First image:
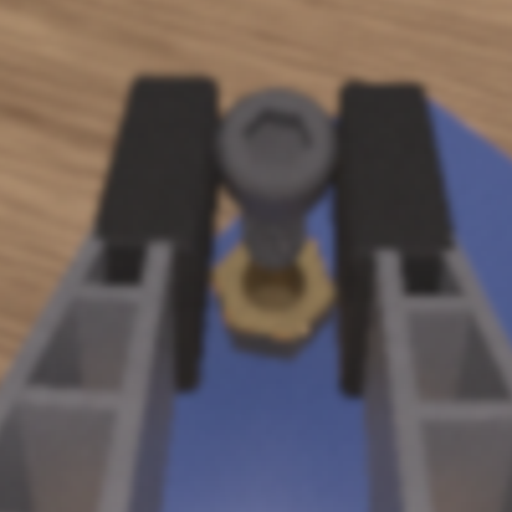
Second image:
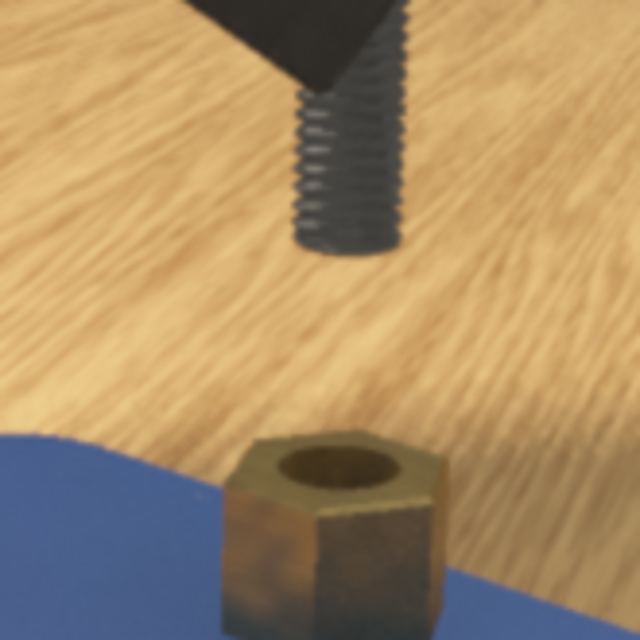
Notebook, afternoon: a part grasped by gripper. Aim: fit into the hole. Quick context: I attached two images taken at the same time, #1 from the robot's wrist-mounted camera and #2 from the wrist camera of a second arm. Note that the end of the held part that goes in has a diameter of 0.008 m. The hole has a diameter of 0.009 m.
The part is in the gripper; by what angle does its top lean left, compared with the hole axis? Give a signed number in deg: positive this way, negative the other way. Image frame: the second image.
0
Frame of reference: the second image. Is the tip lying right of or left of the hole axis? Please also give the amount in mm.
0 mm
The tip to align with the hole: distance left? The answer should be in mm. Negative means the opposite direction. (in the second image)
0
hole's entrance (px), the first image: (273, 282)
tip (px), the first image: (274, 239)
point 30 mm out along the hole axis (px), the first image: (276, 200)
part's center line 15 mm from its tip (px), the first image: (275, 193)
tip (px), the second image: (346, 242)
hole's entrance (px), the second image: (339, 467)
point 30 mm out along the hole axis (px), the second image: (351, 60)
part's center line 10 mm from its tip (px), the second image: (351, 103)
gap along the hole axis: 17 mm
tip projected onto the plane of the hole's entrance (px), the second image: (340, 466)
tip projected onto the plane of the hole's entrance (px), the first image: (272, 282)
